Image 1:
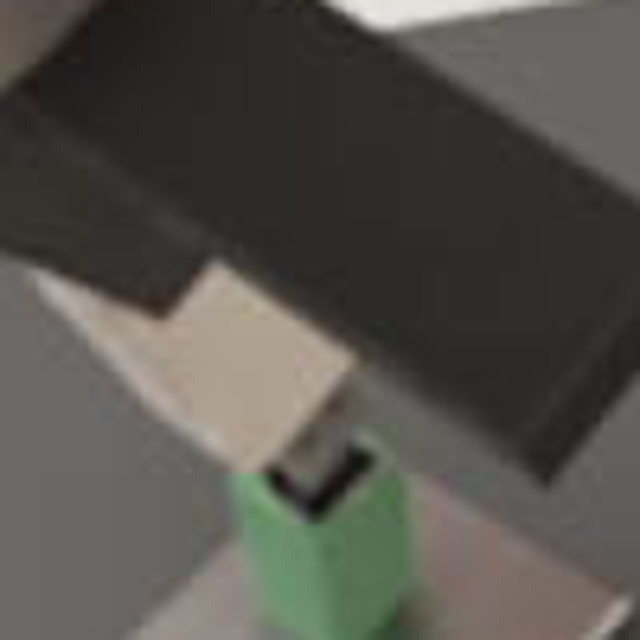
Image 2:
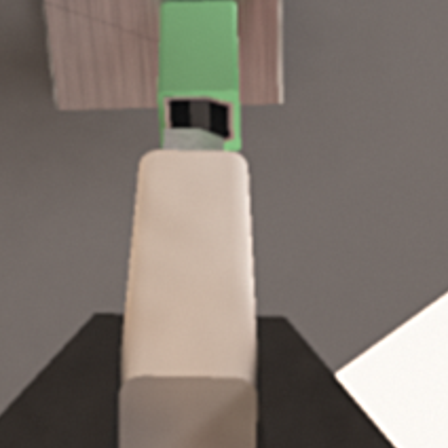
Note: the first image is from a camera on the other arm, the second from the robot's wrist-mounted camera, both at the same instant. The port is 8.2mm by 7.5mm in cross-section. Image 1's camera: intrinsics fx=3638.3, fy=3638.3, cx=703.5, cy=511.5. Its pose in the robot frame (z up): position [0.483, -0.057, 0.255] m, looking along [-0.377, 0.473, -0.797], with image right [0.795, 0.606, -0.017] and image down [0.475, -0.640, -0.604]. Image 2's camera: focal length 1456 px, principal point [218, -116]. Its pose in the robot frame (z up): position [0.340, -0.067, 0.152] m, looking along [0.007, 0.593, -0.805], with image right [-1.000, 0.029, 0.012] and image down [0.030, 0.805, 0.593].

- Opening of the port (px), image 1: [315, 470]
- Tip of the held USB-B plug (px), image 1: [310, 428]
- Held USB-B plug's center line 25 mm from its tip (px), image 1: [202, 299]
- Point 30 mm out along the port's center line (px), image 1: [275, 224]
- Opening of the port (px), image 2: [199, 122]
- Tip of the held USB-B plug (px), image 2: [193, 157]
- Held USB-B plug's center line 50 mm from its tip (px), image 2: [187, 421]
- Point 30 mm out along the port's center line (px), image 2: [200, 320]
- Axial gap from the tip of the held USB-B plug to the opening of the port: 6.5 mm
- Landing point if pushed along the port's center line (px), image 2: [193, 119]
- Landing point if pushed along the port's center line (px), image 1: [318, 477]

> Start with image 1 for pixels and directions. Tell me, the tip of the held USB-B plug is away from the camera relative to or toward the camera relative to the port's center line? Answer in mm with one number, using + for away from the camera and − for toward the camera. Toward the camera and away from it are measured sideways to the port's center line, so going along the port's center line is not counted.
-0.8

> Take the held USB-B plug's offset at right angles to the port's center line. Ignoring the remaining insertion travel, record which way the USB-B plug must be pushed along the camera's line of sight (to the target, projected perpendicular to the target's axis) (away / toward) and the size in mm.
Away, 0.8 mm

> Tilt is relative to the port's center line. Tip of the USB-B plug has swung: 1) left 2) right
2

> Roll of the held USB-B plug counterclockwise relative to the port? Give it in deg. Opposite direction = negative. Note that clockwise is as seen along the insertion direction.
-3.3

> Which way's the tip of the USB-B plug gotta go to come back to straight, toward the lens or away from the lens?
Toward

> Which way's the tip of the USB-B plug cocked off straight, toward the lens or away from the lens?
Away
